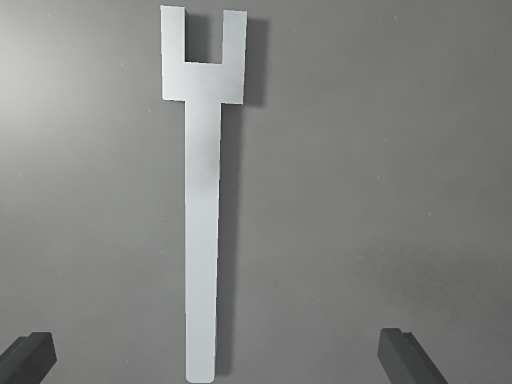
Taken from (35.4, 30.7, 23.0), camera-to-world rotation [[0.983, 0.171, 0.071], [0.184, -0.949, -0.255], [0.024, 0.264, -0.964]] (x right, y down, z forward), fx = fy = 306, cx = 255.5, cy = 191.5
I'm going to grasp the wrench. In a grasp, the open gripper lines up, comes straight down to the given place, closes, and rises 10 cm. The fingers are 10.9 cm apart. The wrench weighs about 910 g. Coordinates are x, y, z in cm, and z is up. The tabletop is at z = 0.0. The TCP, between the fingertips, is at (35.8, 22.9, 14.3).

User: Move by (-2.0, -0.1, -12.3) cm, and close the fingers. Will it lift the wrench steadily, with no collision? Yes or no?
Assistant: No

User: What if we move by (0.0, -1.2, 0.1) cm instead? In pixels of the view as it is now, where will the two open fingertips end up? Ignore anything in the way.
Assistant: (53, 376) and (369, 371)

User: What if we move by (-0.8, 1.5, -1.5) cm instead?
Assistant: (58, 279) and (353, 277)
